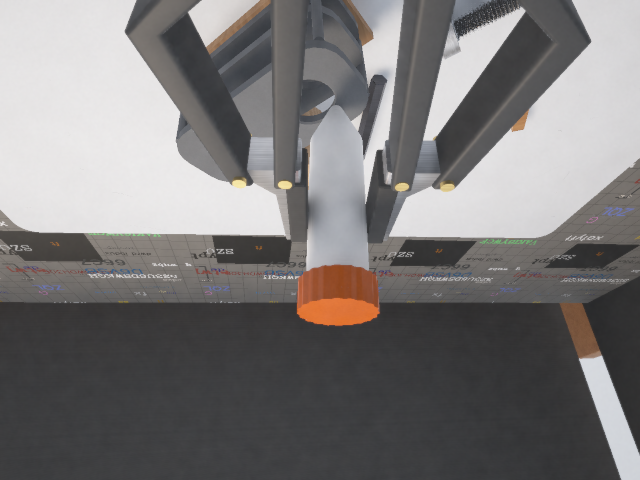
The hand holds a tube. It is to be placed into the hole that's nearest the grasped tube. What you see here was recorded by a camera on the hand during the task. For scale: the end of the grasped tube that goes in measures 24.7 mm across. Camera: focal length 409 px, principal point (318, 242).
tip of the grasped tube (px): (335, 109)
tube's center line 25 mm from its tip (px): (336, 148)
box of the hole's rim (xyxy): [281, 80, 335, 123]
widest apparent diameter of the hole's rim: 54 px
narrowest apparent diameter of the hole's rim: 42 px
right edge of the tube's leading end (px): (342, 109)
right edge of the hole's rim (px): (335, 101)
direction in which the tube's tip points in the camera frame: [0.01, -0.88, 0.48]
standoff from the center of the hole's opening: 2.0 mm
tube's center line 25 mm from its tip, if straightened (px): (339, 148)
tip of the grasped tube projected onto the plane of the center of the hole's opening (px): (335, 107)
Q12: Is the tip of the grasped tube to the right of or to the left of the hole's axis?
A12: right
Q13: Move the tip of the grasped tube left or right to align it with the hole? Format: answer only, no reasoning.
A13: left
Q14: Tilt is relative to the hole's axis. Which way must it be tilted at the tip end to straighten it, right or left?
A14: left
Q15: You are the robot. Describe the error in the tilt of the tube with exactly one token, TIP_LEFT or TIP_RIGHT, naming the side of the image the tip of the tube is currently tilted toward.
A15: TIP_RIGHT
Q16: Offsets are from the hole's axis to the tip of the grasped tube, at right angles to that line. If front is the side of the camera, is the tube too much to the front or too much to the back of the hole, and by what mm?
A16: Too much to the back, 3.8 mm.
